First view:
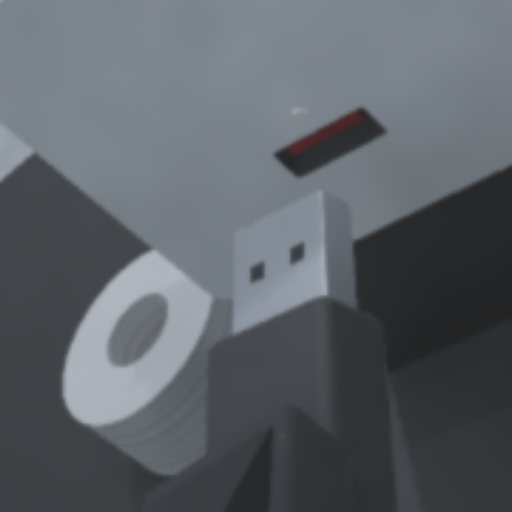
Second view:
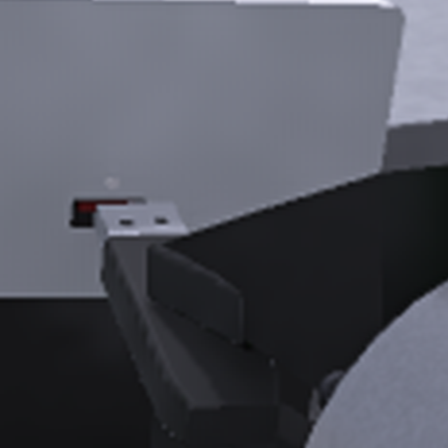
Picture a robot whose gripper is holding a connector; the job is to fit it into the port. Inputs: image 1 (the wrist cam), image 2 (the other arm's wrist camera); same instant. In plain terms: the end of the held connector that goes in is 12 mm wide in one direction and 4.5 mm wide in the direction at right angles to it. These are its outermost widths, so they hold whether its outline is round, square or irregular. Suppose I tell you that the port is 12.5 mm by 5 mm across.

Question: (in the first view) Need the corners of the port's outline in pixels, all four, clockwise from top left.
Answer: (271, 154), (362, 105), (388, 132), (298, 179)

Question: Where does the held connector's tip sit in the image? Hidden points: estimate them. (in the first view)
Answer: (291, 217)

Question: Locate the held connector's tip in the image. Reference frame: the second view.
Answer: (133, 215)

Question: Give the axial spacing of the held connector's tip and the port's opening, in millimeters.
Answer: 13 mm

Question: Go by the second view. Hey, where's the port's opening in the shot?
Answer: (108, 213)

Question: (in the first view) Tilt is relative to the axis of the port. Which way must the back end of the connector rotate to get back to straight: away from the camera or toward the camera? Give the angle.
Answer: Toward the camera, 12°

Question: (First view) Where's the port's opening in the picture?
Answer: (329, 143)

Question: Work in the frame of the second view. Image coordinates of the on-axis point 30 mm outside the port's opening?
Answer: (178, 283)

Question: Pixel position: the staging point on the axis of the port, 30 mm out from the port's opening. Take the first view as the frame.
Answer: (327, 384)

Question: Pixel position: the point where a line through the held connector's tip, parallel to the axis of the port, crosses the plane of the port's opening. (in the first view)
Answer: (295, 124)

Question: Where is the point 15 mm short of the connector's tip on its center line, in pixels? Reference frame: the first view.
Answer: (295, 365)

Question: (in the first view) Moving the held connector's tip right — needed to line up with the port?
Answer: yes

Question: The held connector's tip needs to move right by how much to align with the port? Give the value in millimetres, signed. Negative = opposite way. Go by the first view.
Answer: 4

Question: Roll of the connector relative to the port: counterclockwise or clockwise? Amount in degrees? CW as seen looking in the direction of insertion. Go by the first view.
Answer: counterclockwise, 6°

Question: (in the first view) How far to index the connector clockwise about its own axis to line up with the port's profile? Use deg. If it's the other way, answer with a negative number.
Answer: 6

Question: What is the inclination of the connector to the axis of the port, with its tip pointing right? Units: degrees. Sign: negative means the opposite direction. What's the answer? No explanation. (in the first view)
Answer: -3

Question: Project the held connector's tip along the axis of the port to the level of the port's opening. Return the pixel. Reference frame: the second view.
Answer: (104, 186)

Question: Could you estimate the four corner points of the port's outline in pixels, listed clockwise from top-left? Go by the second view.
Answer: (73, 198), (147, 199), (143, 228), (69, 227)

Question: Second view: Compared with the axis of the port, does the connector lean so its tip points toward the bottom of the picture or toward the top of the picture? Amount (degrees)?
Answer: up, 11°

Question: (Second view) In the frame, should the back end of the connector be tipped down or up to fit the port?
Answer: up
